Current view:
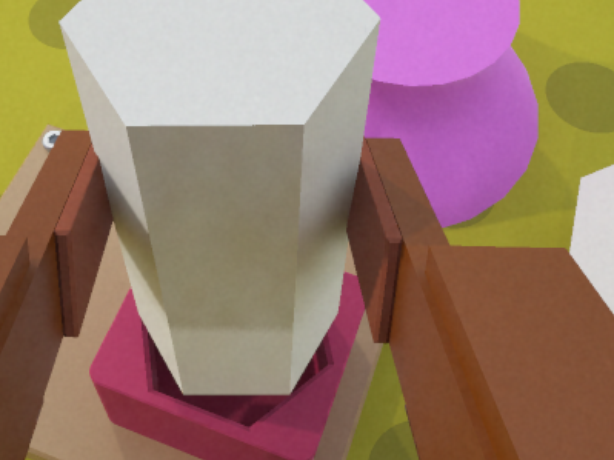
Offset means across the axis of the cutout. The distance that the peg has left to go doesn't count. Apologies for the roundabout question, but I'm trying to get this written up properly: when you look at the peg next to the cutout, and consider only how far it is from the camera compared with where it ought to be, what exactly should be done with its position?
Move it closer to the camera
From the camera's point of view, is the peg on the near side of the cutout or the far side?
The far side.
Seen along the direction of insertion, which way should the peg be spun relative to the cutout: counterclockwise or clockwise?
It should be spun clockwise.
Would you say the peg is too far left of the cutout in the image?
No
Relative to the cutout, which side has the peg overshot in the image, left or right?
Right
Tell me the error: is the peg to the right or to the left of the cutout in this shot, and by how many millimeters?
To the right, 0.7 millimeters
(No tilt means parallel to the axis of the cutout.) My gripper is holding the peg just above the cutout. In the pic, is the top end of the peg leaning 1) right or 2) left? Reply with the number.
2
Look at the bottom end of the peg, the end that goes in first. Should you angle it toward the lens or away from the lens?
away
